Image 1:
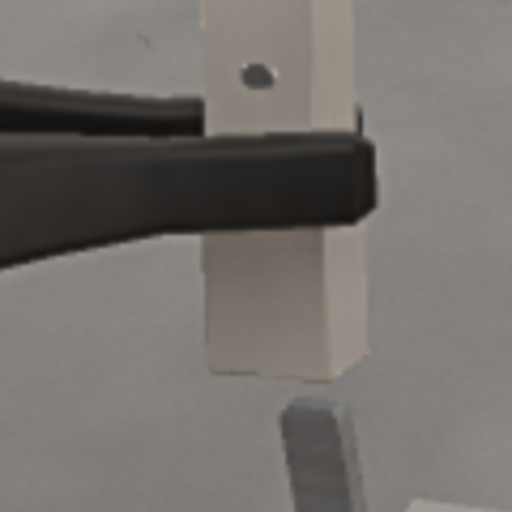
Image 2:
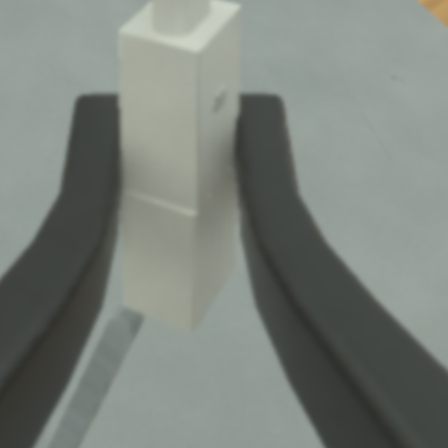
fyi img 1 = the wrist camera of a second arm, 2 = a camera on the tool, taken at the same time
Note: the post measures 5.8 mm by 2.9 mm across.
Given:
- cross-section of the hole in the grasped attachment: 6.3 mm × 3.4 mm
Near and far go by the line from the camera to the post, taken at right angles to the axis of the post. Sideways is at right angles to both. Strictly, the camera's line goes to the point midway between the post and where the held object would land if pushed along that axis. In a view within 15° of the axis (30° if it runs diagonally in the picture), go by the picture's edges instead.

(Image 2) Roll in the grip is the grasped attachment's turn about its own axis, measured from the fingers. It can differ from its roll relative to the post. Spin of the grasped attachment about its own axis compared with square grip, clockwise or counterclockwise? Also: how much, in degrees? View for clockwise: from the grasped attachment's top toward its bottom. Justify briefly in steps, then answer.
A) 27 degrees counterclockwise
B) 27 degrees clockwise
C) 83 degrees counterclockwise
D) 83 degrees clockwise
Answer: Across its bottom, its midline runs from [146, 272] to [216, 298]
Square in the fingers, that would run from [141, 285] to [220, 285]
So it's rolled about 27° clockwise
So: B
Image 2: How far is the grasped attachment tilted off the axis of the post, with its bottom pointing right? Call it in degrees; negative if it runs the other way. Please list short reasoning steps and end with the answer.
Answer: Bottom at [181, 285]
30 mm back along its center line: [181, 56]
If it were straight, that would be at [279, 93]
The difference has a component of 105.1 px left
At about 9.75 px/mm, that's 105.1 / 9.75 = 10.8 mm
Its top leans asin(10.8 / 30) = 21° that way, so its bottom points right
So: +21
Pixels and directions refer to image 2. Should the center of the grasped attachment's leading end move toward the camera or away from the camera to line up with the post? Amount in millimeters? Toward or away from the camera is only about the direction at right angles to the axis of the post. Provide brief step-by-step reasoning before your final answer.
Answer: Image 2: bottom at [181, 285], post at [133, 306]
Image 1: bottom at [287, 363], post at [313, 403]
Let g be the gap along the axis, d the offset away from image 2's camera, and s the offset to the right in image 2
s ≈ 3.8 mm
In image 2 it looks 4.5 mm out along the axis: 0.66 g + 0.75 d - 0.02 s = 4.5
In image 1 it looks 3.7 mm out along the axis: 0.8 g - 0.21 d - 0.56 s = 3.7
Solving: g = 7.2 mm, d = -0.3 mm
So: Away, 0.3 mm
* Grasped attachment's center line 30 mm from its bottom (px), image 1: [277, 23]
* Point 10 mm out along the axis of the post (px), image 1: [297, 310]
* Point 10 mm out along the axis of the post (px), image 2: [160, 250]
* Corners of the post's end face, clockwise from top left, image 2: [137, 291], [147, 298], [129, 322], [119, 314]
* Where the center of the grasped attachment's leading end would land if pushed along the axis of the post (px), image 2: [160, 325]
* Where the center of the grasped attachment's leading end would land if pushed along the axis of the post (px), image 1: [299, 430]
